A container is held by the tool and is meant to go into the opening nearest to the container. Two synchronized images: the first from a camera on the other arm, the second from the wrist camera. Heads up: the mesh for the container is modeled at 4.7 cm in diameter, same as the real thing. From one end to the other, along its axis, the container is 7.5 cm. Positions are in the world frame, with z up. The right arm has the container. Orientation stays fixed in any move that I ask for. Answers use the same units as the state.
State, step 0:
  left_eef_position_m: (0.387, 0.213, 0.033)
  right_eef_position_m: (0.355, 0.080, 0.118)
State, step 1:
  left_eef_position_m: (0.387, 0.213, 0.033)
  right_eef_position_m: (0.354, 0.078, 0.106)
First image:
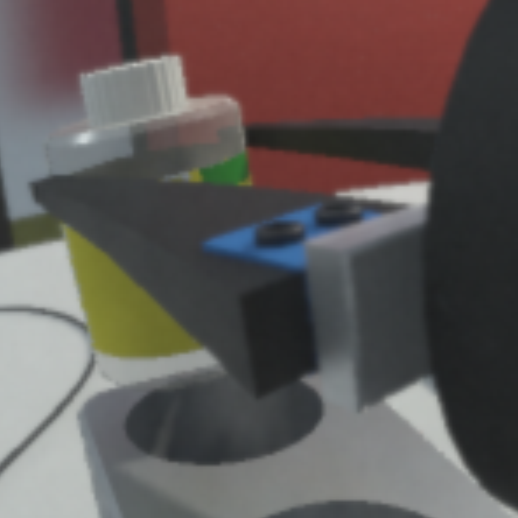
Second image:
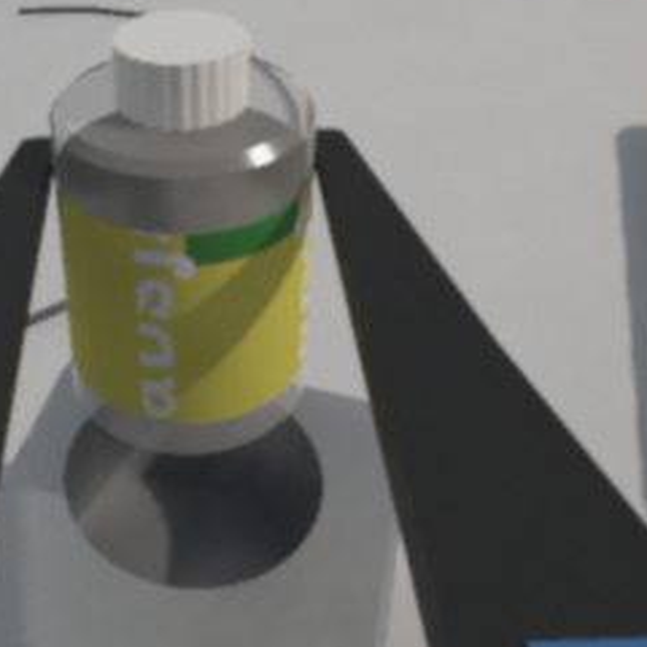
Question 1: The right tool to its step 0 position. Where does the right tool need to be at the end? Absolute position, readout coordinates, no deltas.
(0.355, 0.080, 0.118)

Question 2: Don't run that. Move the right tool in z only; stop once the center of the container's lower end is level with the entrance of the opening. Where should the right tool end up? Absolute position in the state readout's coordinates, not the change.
(0.354, 0.078, 0.093)

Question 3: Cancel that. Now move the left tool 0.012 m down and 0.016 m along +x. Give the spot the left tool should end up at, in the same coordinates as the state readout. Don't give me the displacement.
(0.403, 0.213, 0.021)
